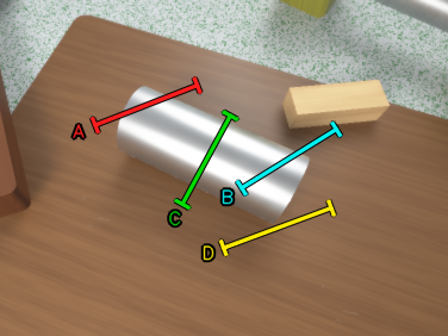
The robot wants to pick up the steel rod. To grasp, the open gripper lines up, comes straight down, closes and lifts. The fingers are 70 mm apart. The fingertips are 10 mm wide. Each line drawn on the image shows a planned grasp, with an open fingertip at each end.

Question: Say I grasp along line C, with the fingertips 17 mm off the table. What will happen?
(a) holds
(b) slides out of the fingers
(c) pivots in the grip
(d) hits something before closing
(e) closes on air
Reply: a
